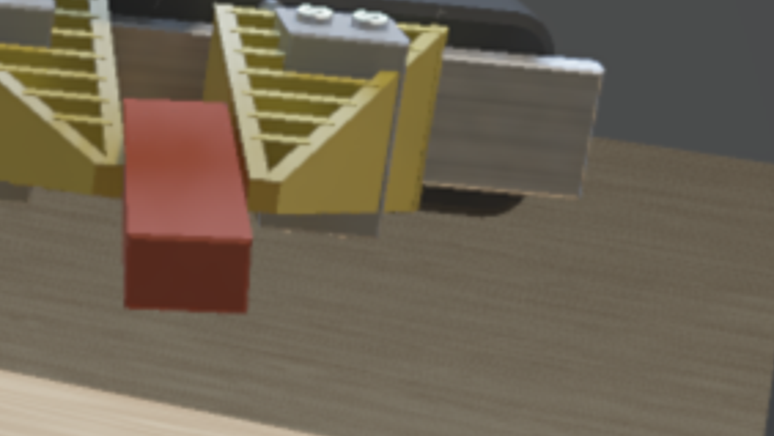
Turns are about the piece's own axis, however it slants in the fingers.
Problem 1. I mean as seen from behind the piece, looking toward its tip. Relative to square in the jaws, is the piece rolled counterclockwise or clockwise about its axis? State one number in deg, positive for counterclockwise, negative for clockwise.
-4
